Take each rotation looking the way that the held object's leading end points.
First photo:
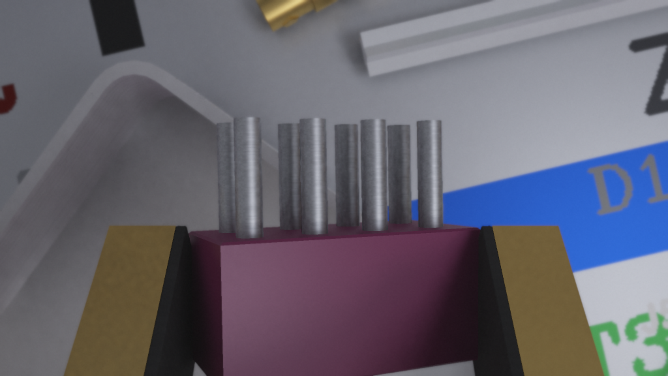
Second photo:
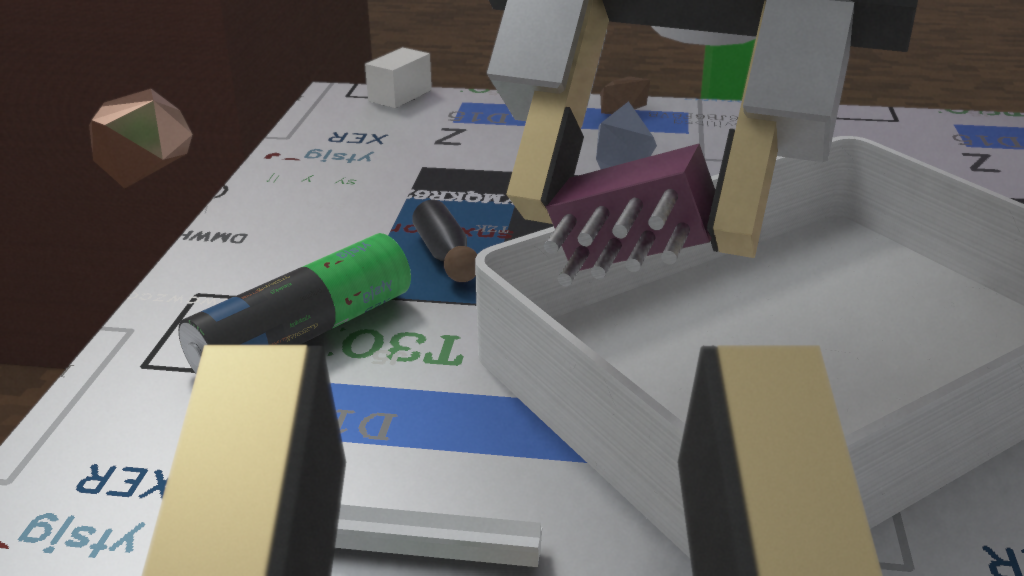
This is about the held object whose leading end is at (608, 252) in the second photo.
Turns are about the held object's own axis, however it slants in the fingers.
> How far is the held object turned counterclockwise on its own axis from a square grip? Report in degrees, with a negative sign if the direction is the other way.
-23

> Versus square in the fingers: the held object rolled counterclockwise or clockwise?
clockwise
